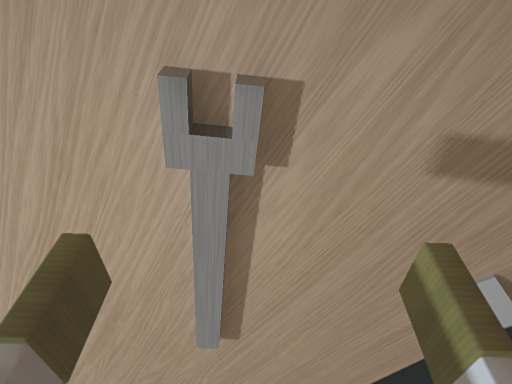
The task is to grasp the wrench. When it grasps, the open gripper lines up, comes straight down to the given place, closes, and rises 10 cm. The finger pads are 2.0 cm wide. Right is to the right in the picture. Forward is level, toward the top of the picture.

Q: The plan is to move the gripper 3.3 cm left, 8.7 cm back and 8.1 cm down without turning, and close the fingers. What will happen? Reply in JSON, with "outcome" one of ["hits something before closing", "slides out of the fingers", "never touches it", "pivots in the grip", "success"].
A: {"outcome": "success"}
